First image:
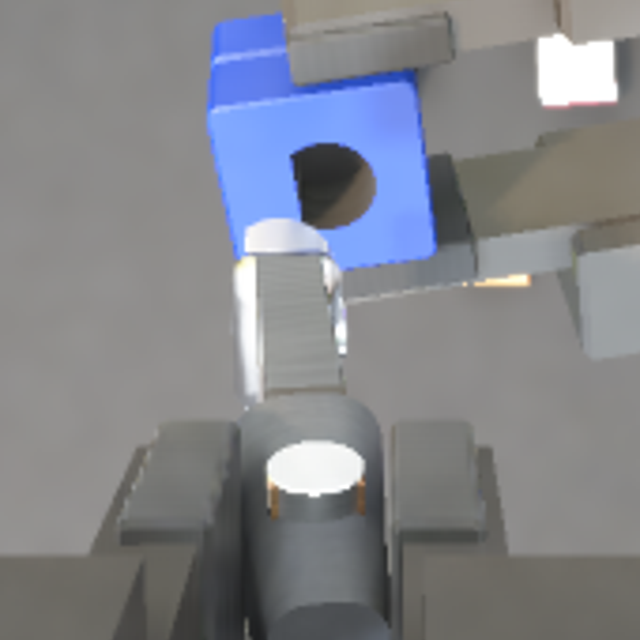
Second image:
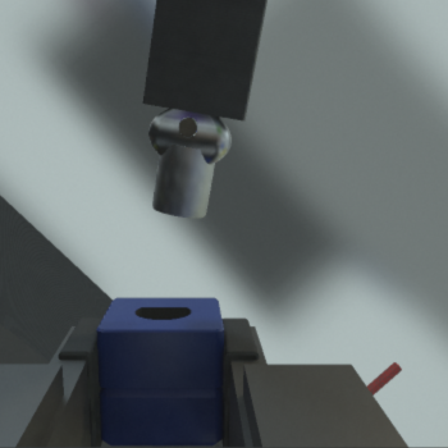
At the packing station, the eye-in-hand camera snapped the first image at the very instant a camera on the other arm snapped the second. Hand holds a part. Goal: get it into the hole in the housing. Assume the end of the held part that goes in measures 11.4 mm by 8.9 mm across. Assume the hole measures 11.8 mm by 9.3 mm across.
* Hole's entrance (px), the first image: (325, 187)
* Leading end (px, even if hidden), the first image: (279, 267)
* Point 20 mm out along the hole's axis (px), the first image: (330, 285)
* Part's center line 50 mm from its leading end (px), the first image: (311, 538)
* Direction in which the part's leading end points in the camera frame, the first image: [-0.13, -0.41, 0.91]
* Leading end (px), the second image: (178, 211)
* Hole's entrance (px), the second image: (163, 311)
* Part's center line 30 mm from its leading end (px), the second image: (203, 59)
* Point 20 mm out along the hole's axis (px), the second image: (162, 214)
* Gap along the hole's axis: 20.1 mm
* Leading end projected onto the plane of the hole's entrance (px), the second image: (179, 305)
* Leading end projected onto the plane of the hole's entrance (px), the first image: (279, 169)
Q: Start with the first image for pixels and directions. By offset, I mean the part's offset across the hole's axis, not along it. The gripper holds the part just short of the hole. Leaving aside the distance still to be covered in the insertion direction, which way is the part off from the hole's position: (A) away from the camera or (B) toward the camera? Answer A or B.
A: B
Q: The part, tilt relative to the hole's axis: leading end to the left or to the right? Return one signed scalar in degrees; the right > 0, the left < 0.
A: -3
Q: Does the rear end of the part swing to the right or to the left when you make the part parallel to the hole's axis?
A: Left
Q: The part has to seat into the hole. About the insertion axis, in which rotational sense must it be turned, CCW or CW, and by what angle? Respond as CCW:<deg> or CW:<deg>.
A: CCW:8
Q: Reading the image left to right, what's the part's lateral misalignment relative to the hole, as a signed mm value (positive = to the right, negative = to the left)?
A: -5.3 mm
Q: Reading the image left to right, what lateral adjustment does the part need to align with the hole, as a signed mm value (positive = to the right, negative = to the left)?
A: +5.3 mm
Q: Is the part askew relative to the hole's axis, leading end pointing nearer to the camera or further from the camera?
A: Further
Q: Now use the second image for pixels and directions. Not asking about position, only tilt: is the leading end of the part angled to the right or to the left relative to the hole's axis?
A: Left
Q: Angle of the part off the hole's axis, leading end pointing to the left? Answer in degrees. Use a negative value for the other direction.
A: 9
